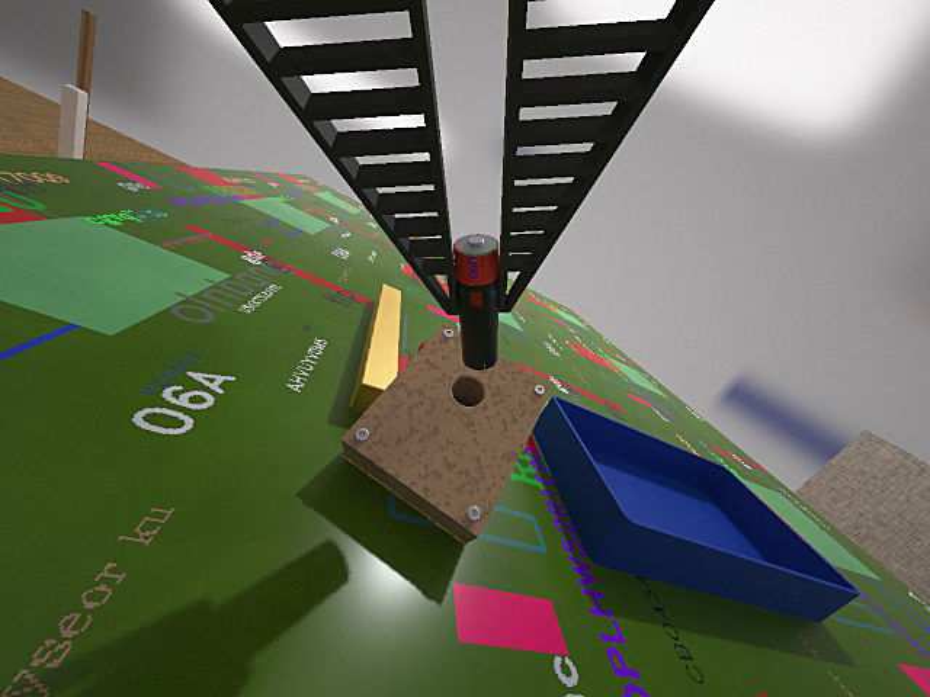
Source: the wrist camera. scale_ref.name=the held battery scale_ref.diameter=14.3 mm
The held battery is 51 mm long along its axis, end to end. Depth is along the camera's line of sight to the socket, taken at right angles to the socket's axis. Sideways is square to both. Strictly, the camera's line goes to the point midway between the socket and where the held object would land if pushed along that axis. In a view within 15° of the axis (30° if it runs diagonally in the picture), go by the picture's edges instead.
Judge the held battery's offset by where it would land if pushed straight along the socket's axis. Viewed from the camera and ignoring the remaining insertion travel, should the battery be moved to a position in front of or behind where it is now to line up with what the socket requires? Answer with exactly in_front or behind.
in_front
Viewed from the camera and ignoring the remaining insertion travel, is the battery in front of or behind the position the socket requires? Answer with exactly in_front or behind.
behind
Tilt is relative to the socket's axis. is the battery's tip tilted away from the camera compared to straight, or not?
no
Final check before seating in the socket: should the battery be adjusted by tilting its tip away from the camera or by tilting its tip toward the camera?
It should be adjusted by tilting its tip 5.8° away from the camera.
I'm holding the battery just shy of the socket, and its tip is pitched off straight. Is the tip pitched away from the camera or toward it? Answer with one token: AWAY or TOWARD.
TOWARD
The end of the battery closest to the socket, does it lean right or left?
It leans right.
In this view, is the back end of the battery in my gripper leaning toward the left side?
Yes
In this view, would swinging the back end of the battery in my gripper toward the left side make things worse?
Yes
